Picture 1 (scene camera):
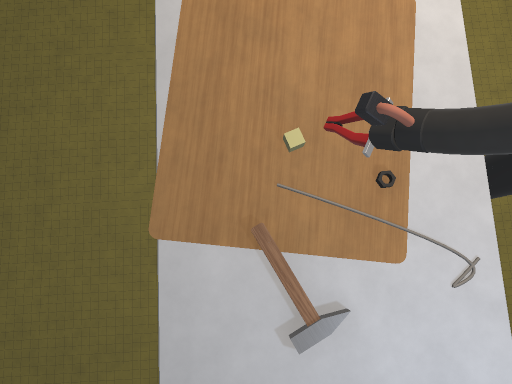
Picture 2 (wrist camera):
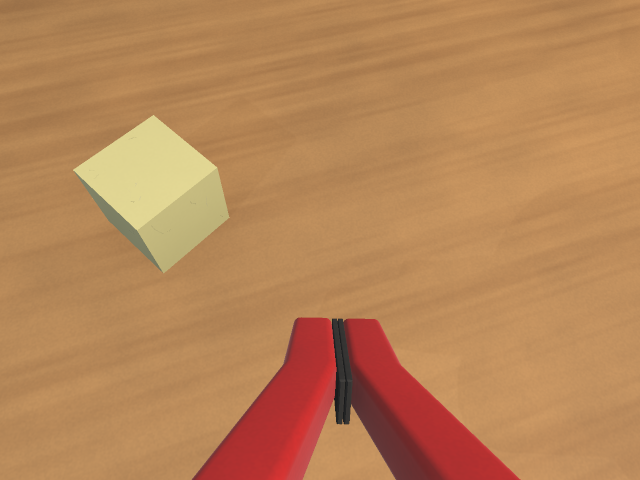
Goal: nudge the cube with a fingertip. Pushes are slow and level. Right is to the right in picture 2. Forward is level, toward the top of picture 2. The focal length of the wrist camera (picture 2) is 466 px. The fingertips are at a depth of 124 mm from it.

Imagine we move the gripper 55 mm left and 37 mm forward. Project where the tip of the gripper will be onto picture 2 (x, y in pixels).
[148, 213]

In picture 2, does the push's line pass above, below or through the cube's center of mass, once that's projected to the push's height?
Below it

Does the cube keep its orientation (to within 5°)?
No.
